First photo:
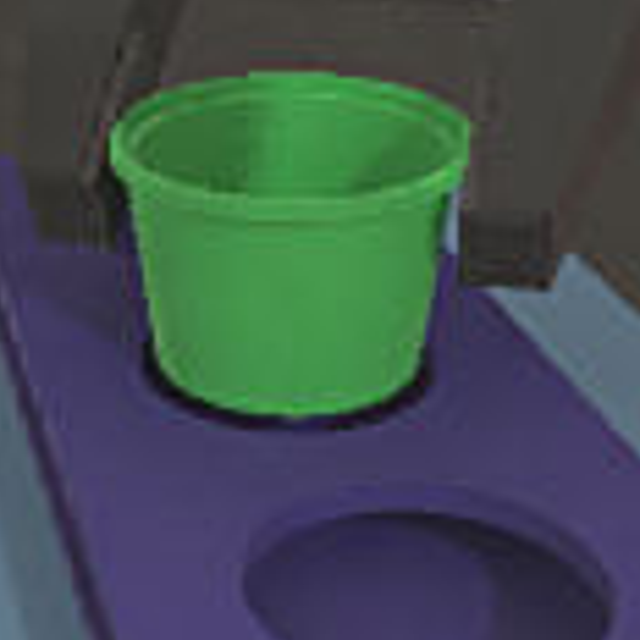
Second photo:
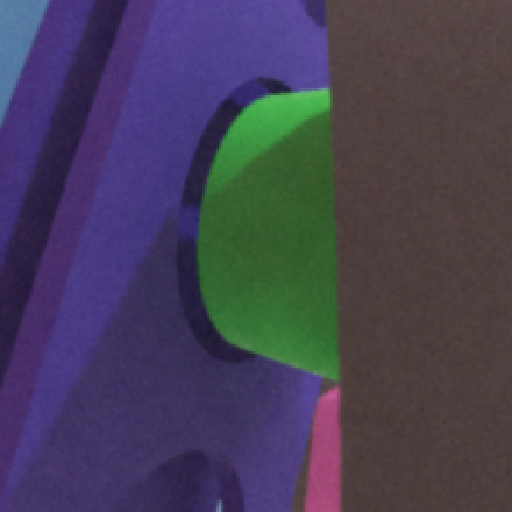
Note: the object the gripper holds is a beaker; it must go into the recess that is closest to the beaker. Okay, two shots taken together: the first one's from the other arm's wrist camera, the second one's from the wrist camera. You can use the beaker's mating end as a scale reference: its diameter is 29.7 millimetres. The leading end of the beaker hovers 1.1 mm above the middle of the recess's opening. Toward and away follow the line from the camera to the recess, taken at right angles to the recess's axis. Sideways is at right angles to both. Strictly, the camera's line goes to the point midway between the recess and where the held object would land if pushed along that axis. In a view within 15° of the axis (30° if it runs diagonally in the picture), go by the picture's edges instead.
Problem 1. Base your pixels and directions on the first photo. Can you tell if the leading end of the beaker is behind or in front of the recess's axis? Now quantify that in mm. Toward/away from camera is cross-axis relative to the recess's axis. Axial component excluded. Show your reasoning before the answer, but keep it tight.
The first photo: leading end at (286, 351), recess at (286, 359)
The second photo: leading end at (269, 222), recess at (260, 221)
Let g be the gap along the axis, d the offset away from the first photo's camera, and s the offset to the right in the first photo
s ≈ 0.0 mm
In the first photo it looks 1.0 mm out along the axis: 0.88 g + 0.47 d = 1.0
In the second photo it looks 0.0 mm across the axis (down is positive): 0.87 d - 0.49 s = 0.0
Solving: g = 1.1 mm, d = 0.0 mm
Answer: 0.0 mm
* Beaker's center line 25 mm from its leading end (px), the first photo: (289, 149)
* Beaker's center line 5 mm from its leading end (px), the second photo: (309, 227)
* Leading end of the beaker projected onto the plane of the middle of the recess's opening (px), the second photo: (260, 221)
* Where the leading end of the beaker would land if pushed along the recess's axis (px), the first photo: (286, 359)
